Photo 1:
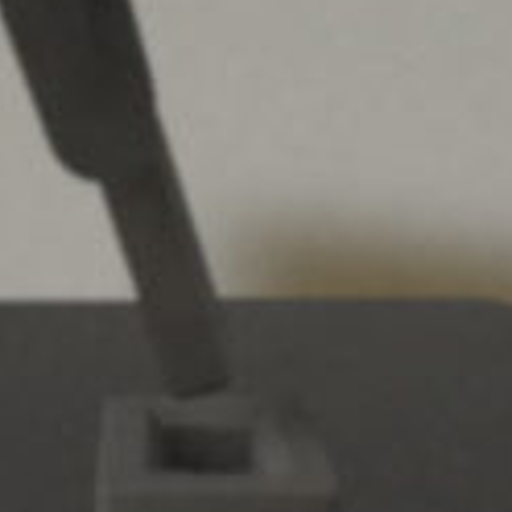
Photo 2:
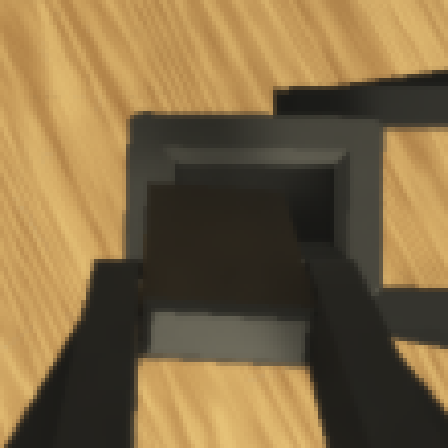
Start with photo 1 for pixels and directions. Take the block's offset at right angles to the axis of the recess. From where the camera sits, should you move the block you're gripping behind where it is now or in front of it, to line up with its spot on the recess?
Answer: In front

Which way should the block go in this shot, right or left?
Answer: It should go right.

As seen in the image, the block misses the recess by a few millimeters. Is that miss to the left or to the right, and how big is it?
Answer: To the left, 1.1 mm

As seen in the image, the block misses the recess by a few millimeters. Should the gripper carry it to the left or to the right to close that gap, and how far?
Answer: To the right, 1.1 mm

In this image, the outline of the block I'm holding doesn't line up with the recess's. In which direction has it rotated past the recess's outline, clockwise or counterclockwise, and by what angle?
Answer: Clockwise, 4°.

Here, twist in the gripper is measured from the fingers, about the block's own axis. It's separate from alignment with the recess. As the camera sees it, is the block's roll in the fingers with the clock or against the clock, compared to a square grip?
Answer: with the clock

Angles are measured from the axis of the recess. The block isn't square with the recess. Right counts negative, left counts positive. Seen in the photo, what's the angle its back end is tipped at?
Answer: 19°

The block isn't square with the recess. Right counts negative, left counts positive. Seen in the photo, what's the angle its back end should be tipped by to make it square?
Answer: -19°

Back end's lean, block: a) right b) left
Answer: b

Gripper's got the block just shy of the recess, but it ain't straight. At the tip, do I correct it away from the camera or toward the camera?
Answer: Toward

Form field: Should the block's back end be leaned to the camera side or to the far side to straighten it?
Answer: The back end should be leaned 6° to the far side.

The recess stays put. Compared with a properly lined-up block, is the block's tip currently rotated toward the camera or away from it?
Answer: The tip is rotated 6° away from the camera.
